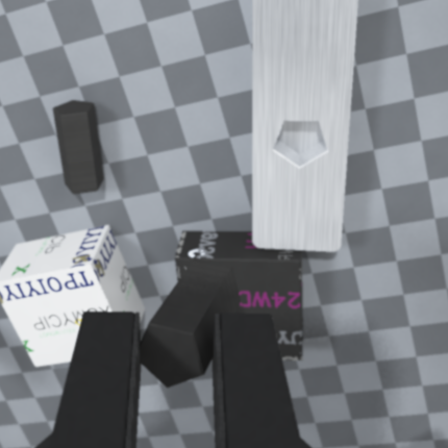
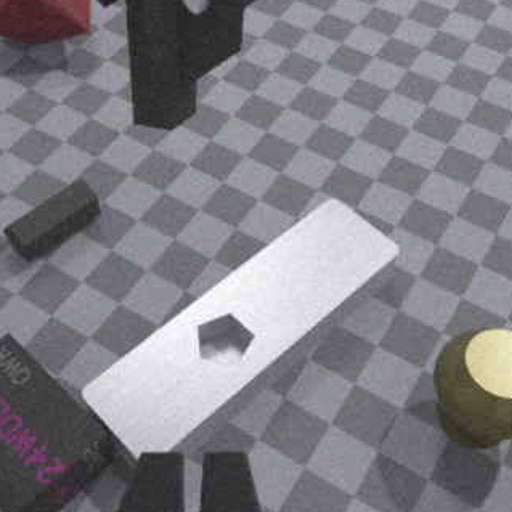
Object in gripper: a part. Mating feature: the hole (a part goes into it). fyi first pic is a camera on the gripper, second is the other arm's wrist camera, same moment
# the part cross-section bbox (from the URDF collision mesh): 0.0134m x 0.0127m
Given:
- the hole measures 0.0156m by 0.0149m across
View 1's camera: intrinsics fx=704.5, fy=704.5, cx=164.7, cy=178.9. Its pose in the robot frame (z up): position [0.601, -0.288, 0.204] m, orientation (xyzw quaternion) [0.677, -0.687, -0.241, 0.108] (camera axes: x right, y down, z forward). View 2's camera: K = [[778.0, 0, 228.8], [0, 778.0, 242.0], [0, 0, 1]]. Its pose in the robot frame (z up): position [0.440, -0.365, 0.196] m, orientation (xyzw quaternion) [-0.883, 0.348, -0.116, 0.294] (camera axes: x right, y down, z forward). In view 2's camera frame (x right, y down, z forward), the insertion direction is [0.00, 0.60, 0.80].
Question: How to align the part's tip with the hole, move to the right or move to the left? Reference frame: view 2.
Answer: Right

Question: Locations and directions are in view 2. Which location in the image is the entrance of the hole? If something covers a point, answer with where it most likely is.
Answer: (224, 338)

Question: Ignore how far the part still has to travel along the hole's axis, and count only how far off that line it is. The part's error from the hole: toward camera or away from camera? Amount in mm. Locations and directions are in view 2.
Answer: Away from camera, 13.3 mm.

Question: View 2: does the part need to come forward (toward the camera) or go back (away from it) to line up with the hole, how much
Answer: forward, 13.3 mm

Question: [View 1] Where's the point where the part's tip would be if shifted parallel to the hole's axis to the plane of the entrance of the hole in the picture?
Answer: (240, 142)

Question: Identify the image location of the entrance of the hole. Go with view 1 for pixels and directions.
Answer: (300, 142)

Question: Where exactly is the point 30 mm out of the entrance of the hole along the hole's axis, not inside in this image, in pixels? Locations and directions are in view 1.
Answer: (298, 193)

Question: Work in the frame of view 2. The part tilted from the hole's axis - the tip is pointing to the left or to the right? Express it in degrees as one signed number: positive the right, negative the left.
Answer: -2.1

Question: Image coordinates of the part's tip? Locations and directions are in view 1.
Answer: (211, 285)

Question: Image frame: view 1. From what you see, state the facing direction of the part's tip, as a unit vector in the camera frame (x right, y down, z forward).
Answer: [0.33, -0.31, 0.89]

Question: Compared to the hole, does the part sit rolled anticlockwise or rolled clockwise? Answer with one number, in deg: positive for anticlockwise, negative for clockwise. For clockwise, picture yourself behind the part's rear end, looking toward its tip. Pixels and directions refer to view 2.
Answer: -4.2

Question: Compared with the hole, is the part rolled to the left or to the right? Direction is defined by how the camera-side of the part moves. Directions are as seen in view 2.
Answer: Left

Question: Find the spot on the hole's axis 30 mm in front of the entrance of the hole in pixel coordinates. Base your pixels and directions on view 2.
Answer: (223, 275)

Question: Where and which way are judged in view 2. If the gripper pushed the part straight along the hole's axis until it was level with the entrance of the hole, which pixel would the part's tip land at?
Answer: (179, 299)

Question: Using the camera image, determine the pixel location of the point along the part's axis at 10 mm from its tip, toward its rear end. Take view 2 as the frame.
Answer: (160, 70)

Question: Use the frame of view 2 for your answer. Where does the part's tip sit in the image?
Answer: (162, 114)

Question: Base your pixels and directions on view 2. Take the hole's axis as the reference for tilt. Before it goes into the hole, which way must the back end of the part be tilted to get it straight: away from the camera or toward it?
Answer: The back end must be tilted 12.8° toward the camera.

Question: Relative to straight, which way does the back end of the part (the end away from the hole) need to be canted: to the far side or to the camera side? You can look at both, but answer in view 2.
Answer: Camera side

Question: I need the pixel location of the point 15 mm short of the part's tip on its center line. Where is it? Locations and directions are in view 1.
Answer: (190, 319)

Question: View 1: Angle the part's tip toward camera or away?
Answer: toward
